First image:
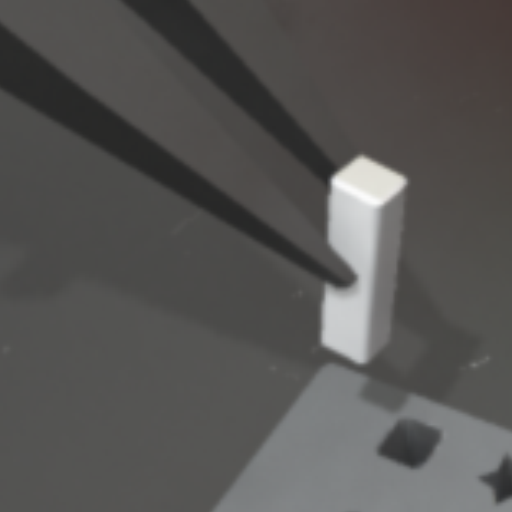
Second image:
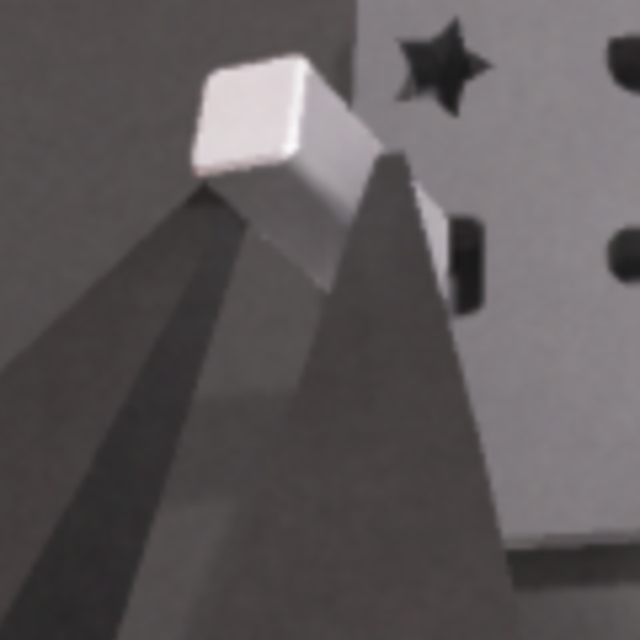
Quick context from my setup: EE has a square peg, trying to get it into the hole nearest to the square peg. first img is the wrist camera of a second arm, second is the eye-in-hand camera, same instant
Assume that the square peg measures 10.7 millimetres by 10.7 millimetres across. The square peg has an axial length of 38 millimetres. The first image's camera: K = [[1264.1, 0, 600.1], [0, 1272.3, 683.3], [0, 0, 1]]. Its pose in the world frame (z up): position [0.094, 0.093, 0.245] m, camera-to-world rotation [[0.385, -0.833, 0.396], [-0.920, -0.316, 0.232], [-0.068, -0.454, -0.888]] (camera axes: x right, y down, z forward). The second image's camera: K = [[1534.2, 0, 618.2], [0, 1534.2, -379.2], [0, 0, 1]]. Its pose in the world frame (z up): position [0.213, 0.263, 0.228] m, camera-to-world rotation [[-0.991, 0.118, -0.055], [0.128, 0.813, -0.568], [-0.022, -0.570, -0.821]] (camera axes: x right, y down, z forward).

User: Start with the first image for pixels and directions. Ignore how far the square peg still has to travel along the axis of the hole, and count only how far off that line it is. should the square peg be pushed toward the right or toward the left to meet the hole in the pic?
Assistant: toward the right

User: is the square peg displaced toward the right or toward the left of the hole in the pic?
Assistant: toward the left

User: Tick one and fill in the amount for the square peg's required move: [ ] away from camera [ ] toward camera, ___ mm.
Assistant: Toward camera, 4.6 mm

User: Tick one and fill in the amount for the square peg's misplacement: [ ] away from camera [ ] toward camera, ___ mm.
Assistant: Away from camera, 4.6 mm

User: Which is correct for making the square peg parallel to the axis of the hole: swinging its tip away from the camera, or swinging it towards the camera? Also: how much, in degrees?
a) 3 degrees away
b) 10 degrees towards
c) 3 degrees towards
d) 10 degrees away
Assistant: a

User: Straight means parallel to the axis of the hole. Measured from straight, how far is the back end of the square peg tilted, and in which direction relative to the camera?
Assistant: 3°, away from the camera

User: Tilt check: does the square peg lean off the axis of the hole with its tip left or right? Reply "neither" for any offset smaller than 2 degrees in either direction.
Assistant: Left

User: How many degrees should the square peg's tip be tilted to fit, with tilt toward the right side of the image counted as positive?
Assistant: 19°
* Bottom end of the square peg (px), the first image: [355, 342]
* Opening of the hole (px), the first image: [410, 441]
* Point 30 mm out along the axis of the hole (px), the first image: [380, 349]
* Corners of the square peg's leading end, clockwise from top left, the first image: [322, 344], [348, 320], [387, 341], [362, 364]
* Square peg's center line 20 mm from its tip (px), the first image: [362, 260]
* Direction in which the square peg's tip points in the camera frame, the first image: [-0.22, 0.57, 0.79]
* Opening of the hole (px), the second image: [436, 266]
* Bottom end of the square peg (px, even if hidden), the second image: [404, 269]
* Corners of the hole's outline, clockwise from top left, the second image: [392, 220], [482, 215], [482, 313], [388, 318]
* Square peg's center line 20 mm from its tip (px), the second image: [327, 192]
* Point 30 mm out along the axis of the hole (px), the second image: [404, 206]
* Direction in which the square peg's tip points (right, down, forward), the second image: [0.30, 0.68, 0.67]
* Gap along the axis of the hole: 0.0290 m
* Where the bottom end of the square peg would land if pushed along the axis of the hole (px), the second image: [435, 320]
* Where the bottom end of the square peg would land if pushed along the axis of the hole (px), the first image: [386, 431]
